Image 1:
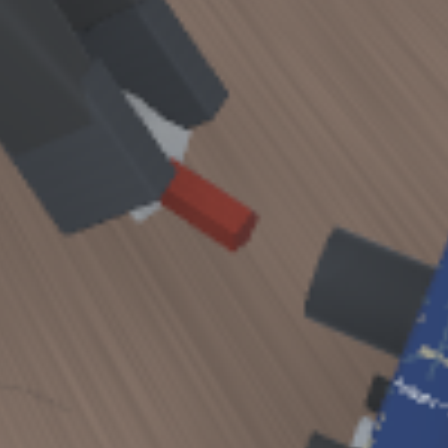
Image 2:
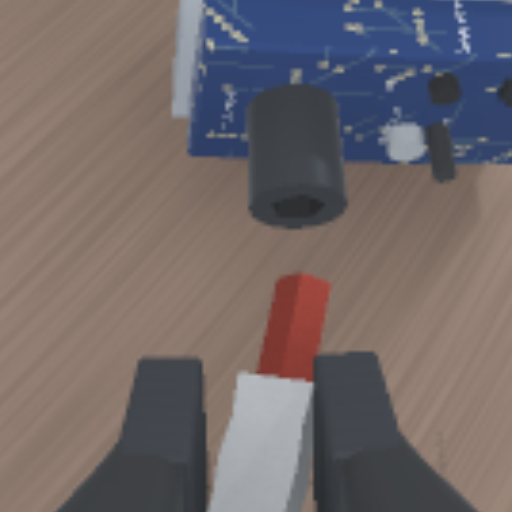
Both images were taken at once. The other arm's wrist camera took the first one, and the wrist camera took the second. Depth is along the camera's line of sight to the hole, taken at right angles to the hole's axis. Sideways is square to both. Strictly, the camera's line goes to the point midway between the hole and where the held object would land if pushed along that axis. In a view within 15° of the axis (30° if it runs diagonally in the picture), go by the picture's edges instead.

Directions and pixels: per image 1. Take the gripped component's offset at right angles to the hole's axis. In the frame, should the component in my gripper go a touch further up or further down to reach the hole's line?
down
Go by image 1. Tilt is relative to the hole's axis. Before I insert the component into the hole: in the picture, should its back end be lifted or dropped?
Dropped
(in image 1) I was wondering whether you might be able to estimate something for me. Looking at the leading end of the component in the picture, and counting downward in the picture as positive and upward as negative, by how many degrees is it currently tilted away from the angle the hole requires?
+10°
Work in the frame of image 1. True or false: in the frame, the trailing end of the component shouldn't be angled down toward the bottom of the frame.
False
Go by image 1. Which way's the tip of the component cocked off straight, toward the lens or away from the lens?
Toward
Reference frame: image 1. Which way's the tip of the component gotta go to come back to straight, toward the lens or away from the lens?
Away
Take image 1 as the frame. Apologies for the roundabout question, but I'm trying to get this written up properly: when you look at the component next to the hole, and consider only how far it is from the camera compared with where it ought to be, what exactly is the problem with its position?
It's too close to the camera
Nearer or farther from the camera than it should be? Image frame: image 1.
nearer
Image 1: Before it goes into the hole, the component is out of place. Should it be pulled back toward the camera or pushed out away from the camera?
Pushed out
